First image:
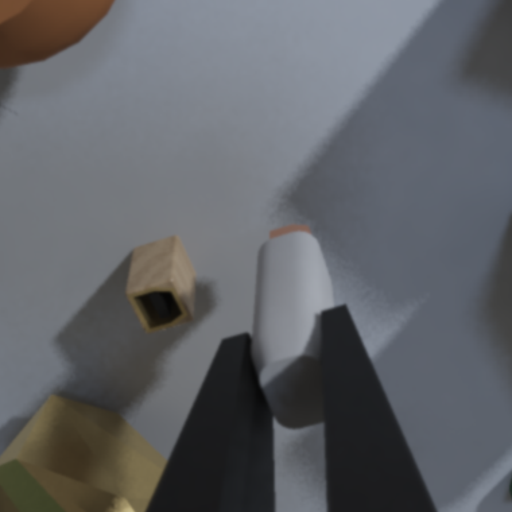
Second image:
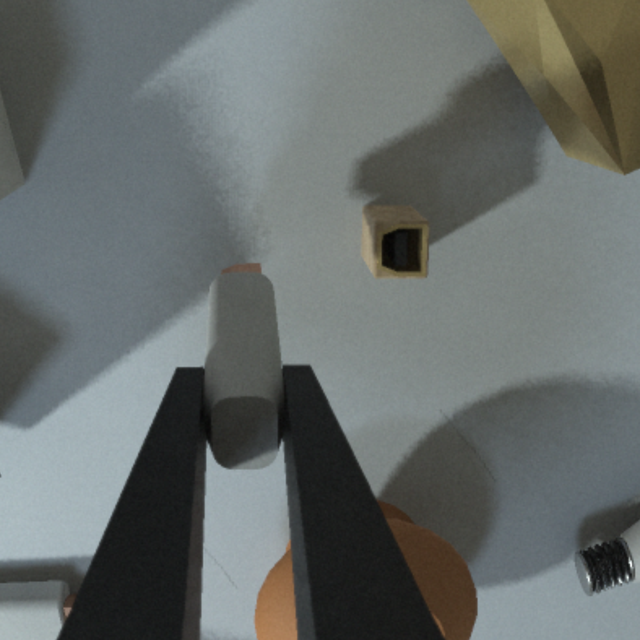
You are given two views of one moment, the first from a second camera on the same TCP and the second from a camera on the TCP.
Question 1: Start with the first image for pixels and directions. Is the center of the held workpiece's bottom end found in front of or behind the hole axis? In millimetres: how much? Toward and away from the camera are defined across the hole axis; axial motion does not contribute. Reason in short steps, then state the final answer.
The first image: tip at (294, 243), hole at (159, 307)
The second image: tip at (241, 283), hole at (401, 250)
Let g be the gap along the axis, d the offset away from the first image's camera, and s the offset to the right in the first image
s ≈ 26.1 mm
In the first image it looks -15.4 mm out along the axis: 0.59 g + 0.8 d - 0.1 s = -15.4
In the second image it looks -26.9 mm across the axis (right is positive): 0.88 d - 0.48 s = -26.9
Solving: g = 0.5 mm, d = -16.3 mm
=> In front, 16.3 mm

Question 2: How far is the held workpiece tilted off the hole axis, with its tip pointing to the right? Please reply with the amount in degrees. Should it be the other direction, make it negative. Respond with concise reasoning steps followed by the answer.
Tip at (294, 243)
50 mm back along its center line: (297, 387)
If it were straight, that would be at (312, 425)
The difference has a component of 18.2 px to the left
At about 7.02 px/mm, that's 18.2 / 7.02 = 2.6 mm
Its rear end leans asin(2.6 / 50) = 3° that way, so its tip points to the right
=> 3

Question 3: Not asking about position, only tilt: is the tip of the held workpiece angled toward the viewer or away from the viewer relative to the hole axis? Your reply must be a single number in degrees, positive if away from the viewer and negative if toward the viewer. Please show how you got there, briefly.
If it were straight, the held workpiece would be seen about 32° from end-on
It's seen about 24° from end-on
Its rear end leans 32 - 24 = 8° toward the viewer, so its tip points away from the viewer
=> 8

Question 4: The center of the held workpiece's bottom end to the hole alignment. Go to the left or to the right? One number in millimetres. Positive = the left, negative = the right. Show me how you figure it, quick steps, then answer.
Tip at (294, 243), hole at (159, 307)
Gap along the axis ≈ 0.7 mm
Pushed straight in, it lands at (294, 241)
Its miss has a component of 133.4 px to the right
Scale that way ≈ 5.11 px/mm
Offset = 133.4 / 5.11 = 26.1 mm
=> 26.1
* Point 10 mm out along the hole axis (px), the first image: (155, 338)
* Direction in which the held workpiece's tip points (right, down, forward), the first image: [0.00, -0.50, 0.87]
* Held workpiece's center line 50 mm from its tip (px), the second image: (244, 428)
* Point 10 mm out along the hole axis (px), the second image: (412, 262)
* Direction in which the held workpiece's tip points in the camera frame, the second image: [0.00, -0.50, 0.87]
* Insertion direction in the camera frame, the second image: [0.01, -0.37, 0.93]
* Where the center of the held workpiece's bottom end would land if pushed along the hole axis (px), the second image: (241, 282)

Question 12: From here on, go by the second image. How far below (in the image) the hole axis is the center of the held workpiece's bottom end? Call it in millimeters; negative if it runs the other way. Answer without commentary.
6.5

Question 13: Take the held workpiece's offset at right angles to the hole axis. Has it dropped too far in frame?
Yes
